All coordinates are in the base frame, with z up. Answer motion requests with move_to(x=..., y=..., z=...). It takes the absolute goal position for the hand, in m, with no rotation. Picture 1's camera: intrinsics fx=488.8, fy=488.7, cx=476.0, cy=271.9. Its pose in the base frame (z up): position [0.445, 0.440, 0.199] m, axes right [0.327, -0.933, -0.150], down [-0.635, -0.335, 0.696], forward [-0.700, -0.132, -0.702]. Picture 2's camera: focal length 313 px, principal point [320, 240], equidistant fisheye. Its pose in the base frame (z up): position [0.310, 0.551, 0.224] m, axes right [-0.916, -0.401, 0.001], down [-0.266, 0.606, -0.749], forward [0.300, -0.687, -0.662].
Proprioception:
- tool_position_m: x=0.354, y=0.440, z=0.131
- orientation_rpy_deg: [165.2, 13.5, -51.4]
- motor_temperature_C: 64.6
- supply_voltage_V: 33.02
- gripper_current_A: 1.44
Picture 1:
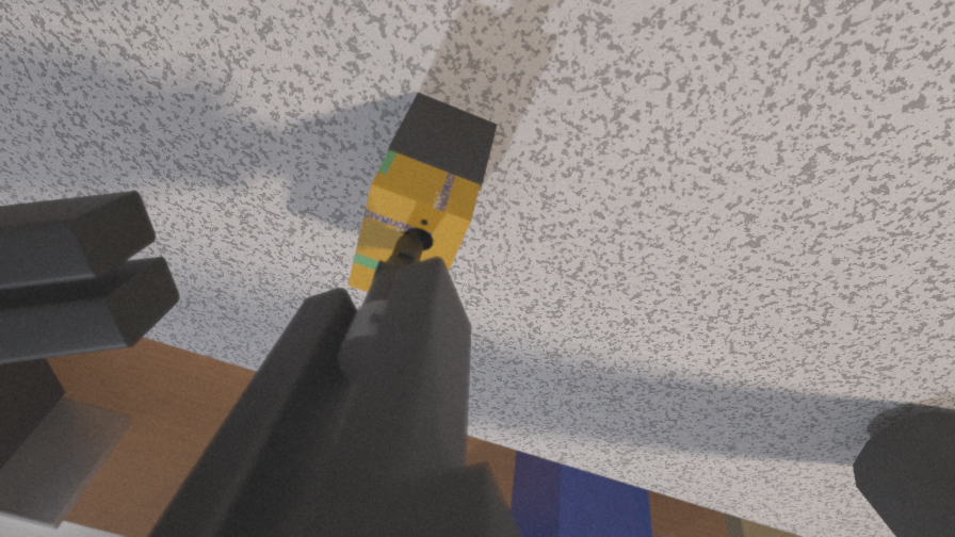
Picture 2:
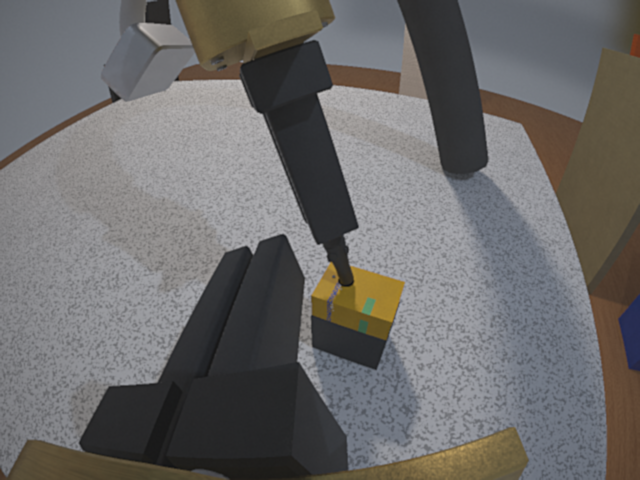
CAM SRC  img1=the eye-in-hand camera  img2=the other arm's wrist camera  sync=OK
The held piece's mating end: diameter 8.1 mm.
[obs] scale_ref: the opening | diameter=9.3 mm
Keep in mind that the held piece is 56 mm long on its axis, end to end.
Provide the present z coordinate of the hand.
0.131 m
